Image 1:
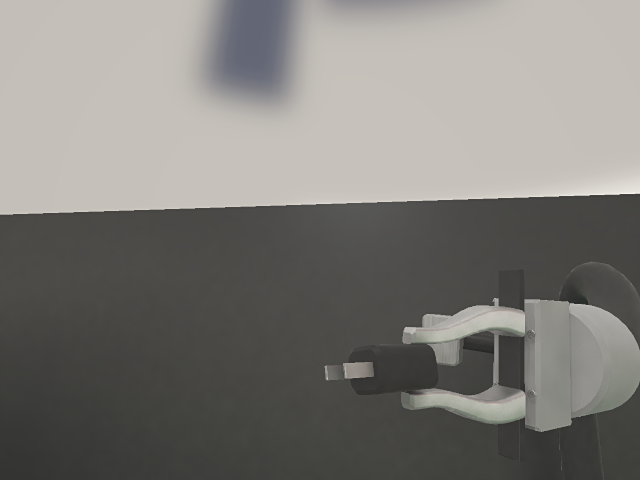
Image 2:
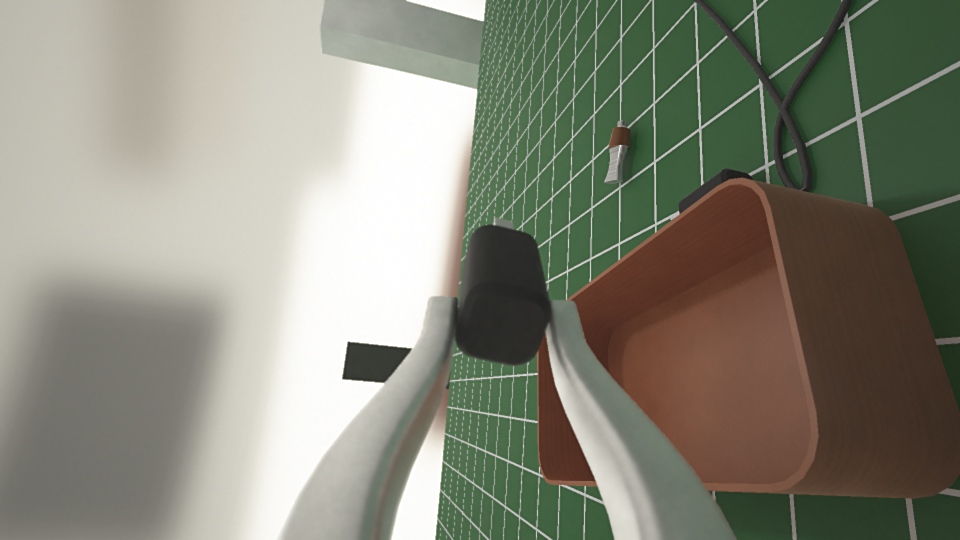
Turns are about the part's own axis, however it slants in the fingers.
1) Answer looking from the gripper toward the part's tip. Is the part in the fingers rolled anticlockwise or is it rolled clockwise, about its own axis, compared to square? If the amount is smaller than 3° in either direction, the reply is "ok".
Clockwise
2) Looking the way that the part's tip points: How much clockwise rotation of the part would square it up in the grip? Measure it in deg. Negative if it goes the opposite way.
-13
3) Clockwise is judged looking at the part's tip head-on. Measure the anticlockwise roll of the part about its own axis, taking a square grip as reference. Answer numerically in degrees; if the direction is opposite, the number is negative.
+13
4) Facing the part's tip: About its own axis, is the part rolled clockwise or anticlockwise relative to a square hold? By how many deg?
Anticlockwise, 13°
